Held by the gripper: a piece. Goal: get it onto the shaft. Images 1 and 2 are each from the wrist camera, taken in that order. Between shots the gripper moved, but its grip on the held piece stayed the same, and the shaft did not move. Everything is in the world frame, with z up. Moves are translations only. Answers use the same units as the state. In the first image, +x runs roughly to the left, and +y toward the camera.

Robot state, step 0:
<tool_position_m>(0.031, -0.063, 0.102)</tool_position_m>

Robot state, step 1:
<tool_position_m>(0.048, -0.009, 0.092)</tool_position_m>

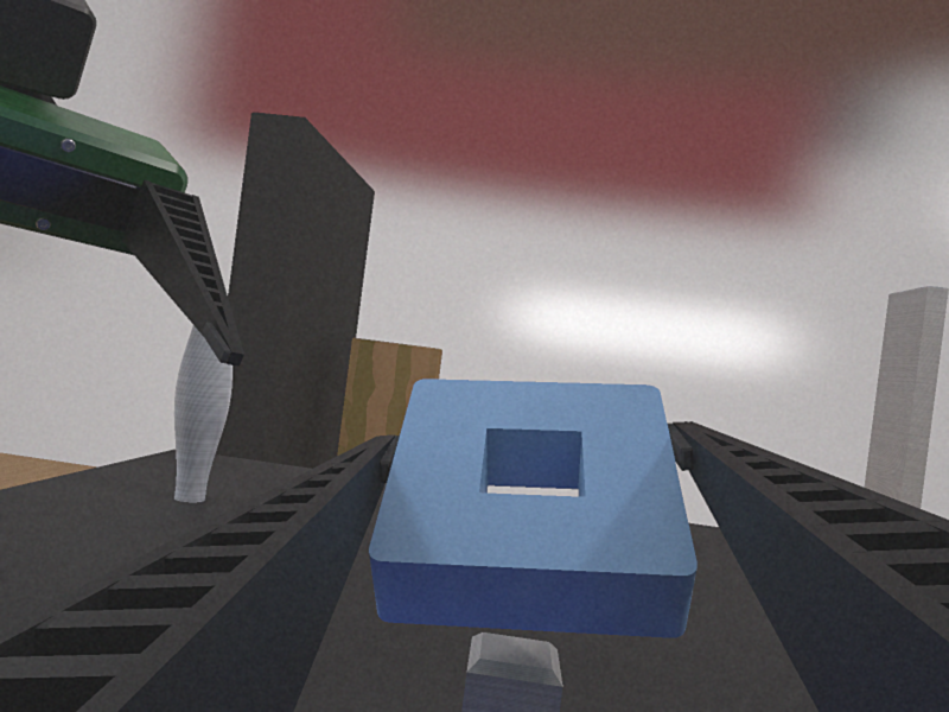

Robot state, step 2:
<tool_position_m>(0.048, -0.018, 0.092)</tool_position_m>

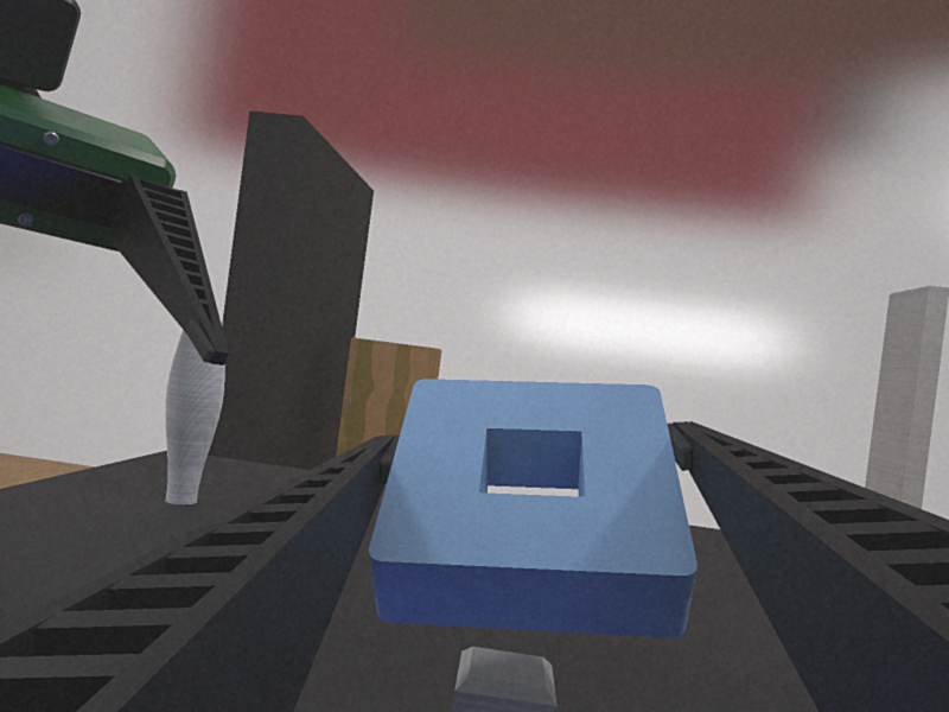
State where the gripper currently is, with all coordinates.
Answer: (0.048, -0.018, 0.092)
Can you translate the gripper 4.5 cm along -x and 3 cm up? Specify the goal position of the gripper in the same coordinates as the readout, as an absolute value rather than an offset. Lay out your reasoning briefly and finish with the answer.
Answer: Now at (0.048, -0.018, 0.092)
Move by (-0.045, 0.000, 0.030)
x: 0.048 - 0.045 = 0.003
y: -0.018 + 0.000 = -0.018
z: 0.092 + 0.030 = 0.122
So: (0.003, -0.018, 0.122)
